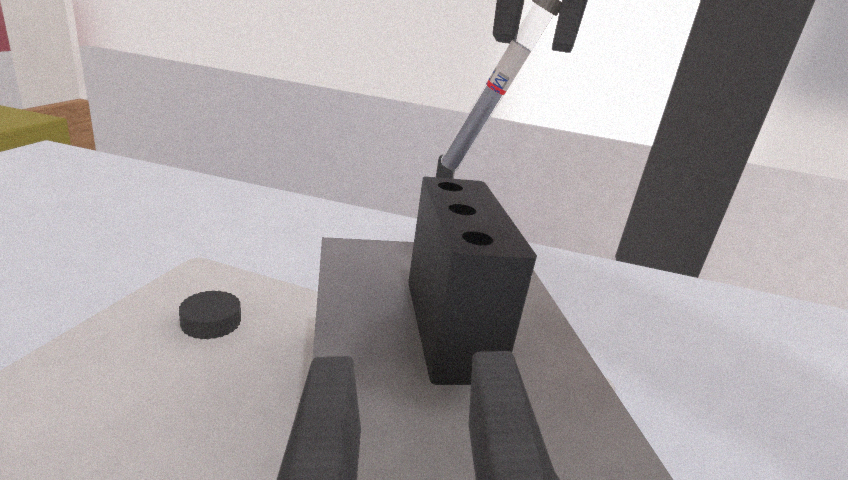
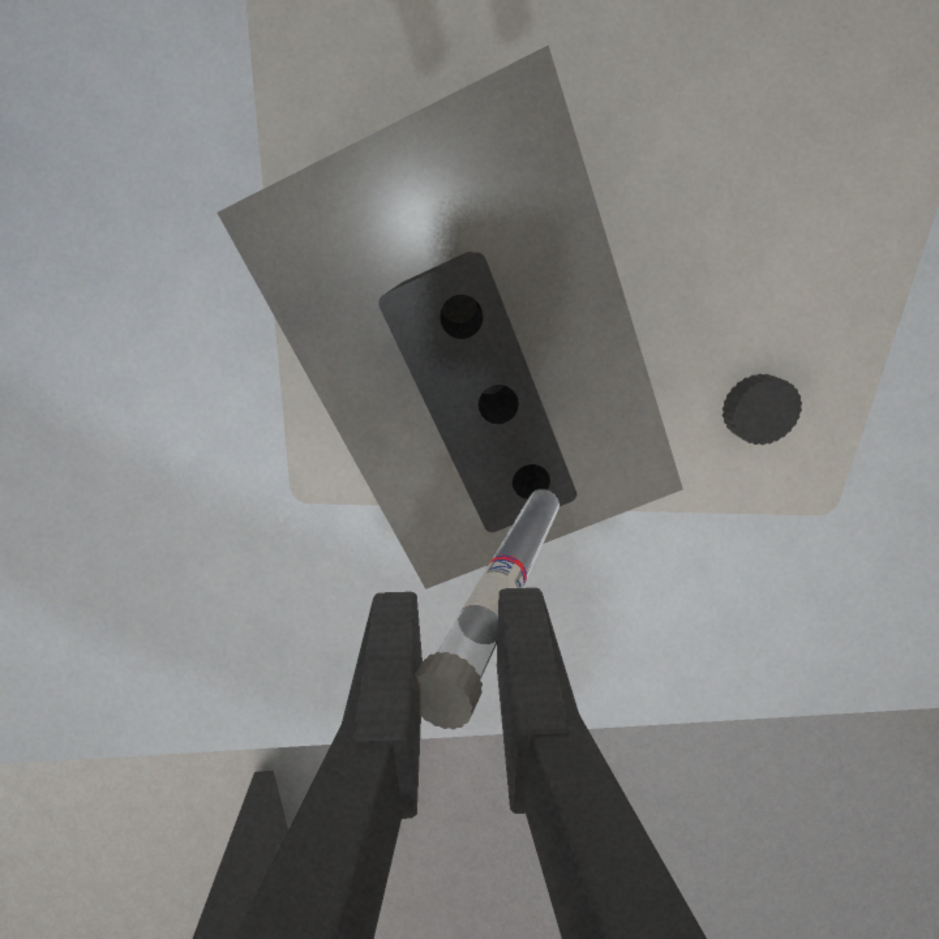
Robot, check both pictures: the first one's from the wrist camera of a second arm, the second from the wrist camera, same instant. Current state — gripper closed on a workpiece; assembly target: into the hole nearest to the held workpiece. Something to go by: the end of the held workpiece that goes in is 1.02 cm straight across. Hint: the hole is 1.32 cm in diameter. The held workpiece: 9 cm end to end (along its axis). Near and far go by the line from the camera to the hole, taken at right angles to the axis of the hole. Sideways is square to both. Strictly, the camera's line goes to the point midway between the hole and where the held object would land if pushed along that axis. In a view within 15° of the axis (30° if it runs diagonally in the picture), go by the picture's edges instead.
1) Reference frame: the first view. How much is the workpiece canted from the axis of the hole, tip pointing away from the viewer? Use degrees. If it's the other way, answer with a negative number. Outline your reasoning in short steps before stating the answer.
If it were straight, the workpiece would be seen about 73° from end-on
It's seen about 70° from end-on
Its back end leans 73 - 70 = 3° toward the viewer, so its tip points away from the viewer
Answer: 3

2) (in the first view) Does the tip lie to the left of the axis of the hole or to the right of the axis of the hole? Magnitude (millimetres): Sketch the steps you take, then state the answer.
Tip at (448, 165), hole at (450, 186)
Gap along the axis ≈ 9.8 mm
Pushed straight in, it lands at (445, 183)
Its miss has a component of 4.9 px to the left
Scale that way ≈ 1.93 px/mm
Offset = 4.9 / 1.93 = 2.5 mm
Answer: left, 2.5 mm

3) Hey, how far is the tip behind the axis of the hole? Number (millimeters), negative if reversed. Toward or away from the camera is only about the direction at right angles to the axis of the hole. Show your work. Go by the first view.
The first view: tip at (448, 165), hole at (450, 186)
The second view: tip at (544, 502), hole at (531, 482)
Let g be the gap along the axis, d the offset away from the first view's camera, and s the offset to the right in the first view
s ≈ -2.5 mm
In the first view it looks 10.4 mm out along the axis: 0.94 g + 0.33 d = 10.4
In the second view it looks 7.8 mm out along the axis: 0.42 g + 0.89 d - 0.17 s = 7.8
Solving: g = 9.8 mm, d = 3.7 mm
Answer: 3.7

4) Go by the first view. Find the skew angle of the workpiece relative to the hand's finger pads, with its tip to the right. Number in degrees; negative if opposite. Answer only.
-22

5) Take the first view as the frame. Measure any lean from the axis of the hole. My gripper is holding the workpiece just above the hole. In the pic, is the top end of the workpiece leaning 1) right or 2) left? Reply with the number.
1

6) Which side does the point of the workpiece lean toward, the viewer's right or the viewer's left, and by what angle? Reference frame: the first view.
The viewer's left, 21°
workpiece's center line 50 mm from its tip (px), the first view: (501, 78)
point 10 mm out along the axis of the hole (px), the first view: (453, 168)
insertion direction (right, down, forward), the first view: [-0.13, 0.89, 0.43]
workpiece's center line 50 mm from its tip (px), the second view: (501, 584)
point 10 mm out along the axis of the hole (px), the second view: (535, 494)
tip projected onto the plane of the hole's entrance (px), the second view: (539, 490)
